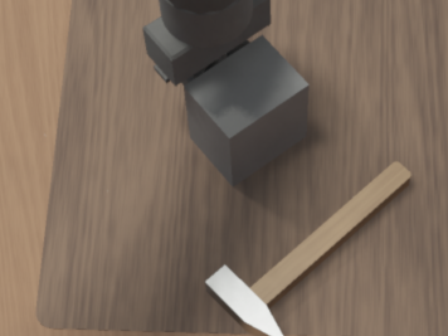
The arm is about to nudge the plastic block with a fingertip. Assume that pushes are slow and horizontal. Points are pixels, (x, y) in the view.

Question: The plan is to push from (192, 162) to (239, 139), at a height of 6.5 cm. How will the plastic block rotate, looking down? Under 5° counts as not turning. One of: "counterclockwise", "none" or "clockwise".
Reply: counterclockwise
